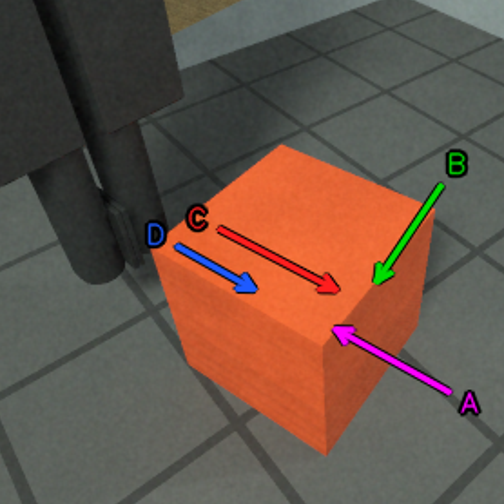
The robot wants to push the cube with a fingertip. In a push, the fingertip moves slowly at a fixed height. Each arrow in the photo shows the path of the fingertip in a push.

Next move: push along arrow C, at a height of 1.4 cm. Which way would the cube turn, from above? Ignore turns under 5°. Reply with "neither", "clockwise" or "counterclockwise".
clockwise

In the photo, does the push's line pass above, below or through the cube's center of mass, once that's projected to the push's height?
Above it

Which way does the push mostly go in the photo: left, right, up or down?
right

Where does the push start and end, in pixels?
From (220, 229) to (335, 289)
